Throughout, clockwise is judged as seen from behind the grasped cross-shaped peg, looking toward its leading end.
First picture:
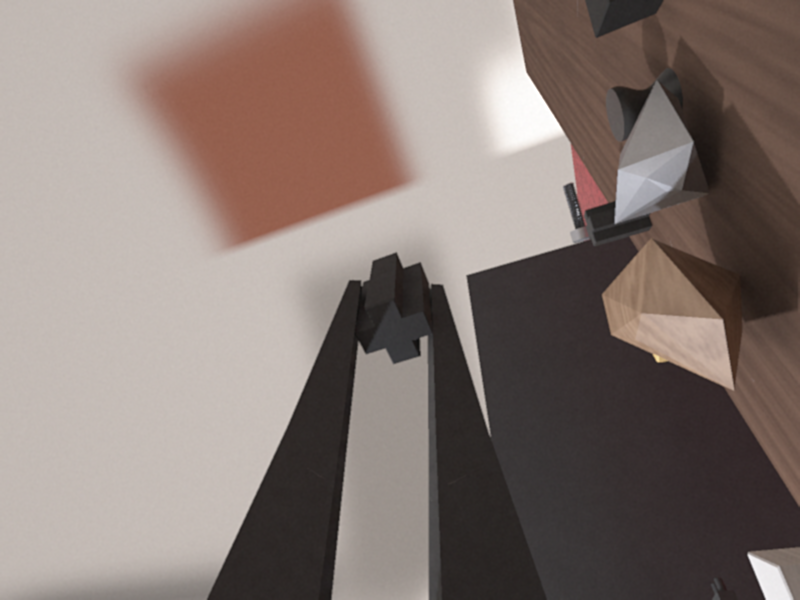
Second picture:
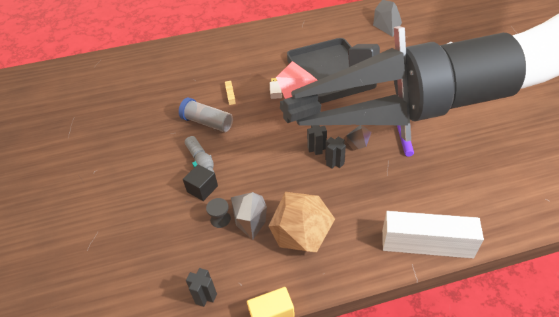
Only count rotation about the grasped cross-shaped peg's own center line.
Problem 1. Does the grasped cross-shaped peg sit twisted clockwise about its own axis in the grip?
No
